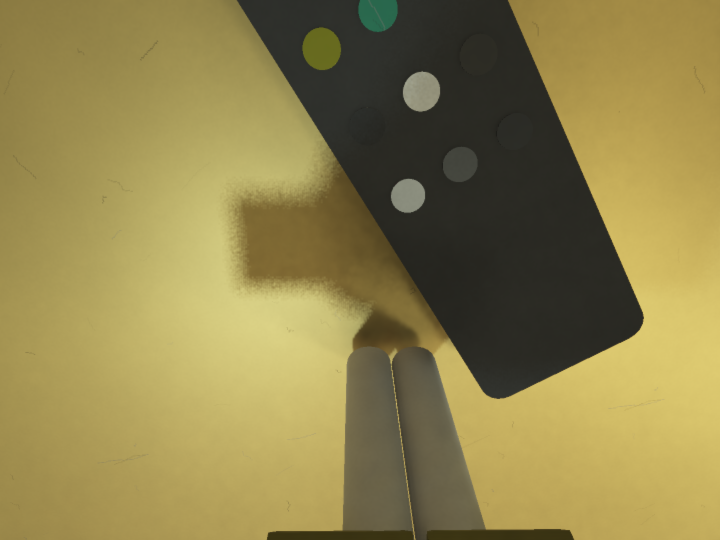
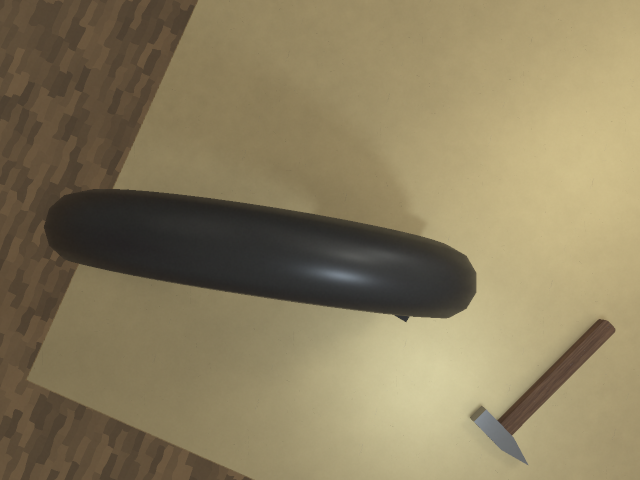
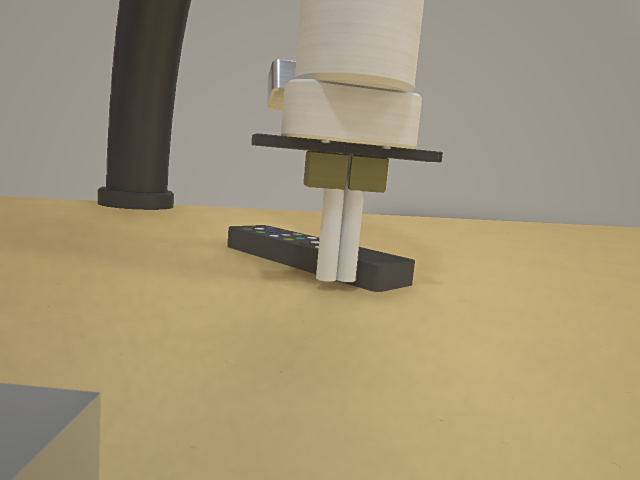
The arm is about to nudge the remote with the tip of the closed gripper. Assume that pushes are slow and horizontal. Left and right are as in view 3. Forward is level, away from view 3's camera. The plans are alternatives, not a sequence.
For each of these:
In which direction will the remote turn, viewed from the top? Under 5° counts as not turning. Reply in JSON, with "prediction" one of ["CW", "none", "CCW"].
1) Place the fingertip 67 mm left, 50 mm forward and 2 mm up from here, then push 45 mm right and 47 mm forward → {"prediction": "CW"}
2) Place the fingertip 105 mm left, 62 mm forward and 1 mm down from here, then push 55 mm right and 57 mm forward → {"prediction": "CW"}
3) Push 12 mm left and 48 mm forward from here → {"prediction": "CCW"}
